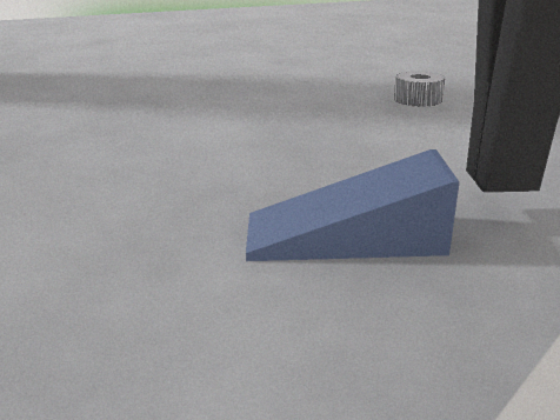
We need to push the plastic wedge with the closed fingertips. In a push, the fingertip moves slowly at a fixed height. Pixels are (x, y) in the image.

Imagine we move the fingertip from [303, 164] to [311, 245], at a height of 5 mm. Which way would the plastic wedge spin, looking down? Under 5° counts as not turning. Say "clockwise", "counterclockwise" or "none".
counterclockwise
